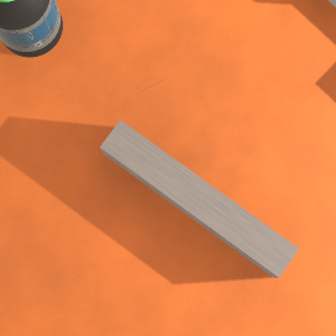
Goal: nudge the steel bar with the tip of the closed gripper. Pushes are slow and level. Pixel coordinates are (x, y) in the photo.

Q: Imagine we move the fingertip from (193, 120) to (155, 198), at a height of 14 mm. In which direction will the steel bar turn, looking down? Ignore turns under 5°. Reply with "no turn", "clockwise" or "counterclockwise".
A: counterclockwise
